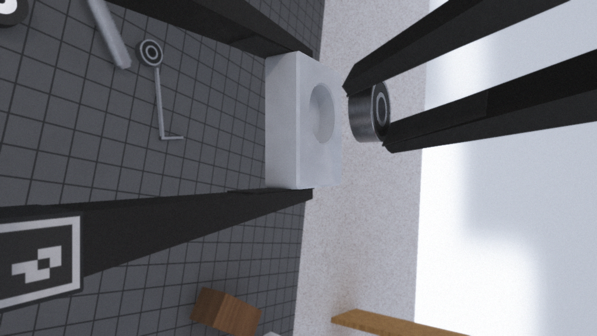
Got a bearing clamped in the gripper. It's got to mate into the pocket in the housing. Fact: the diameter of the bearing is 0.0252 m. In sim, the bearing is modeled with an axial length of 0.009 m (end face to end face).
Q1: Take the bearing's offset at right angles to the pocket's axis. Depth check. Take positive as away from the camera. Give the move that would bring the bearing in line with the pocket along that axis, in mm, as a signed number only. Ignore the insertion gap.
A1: +7.0
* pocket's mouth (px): (324, 114)
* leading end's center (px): (360, 111)
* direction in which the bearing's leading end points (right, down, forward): [-0.86, 0.00, 0.51]
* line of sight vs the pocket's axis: 64°
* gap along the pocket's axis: 19.6 mm
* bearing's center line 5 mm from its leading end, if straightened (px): (372, 110)
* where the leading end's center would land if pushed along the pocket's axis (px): (316, 115)
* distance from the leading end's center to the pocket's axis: 7.0 mm
